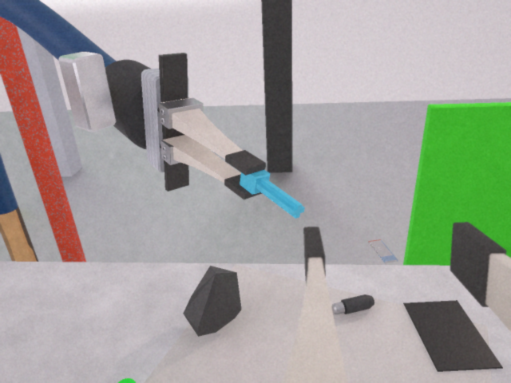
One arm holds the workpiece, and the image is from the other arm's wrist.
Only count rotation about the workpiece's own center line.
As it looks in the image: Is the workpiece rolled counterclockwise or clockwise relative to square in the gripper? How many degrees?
clockwise, 3°
